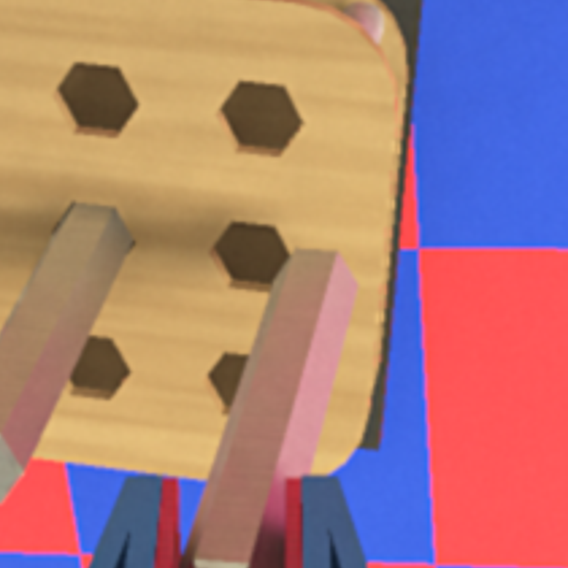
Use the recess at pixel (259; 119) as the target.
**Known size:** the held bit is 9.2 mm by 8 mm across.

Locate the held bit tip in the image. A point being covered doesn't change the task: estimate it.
[317, 280]

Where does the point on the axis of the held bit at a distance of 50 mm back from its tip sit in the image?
[242, 532]

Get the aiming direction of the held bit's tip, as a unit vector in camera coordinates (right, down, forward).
[0.14, -0.46, 0.88]

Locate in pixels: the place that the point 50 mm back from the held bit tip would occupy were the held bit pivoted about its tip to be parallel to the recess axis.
[244, 536]

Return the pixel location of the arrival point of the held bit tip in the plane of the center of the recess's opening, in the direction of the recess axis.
[328, 241]

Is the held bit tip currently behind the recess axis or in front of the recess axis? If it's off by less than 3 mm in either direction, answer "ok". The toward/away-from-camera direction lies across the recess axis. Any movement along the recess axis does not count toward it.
Behind

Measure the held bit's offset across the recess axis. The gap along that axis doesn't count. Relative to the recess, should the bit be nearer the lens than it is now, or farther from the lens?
Nearer

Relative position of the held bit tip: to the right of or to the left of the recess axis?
Right

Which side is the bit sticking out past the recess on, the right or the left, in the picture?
right

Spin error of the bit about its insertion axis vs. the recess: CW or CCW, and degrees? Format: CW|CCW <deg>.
CCW 4

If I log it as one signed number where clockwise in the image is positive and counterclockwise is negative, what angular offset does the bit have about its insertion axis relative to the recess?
-4°

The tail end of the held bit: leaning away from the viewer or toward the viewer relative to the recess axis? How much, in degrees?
0 deg

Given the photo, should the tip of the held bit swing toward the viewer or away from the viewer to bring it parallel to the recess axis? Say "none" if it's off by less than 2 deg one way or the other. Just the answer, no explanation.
none

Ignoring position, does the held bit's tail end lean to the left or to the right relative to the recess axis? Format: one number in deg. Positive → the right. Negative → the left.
0

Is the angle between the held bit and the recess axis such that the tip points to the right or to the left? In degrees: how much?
0 deg
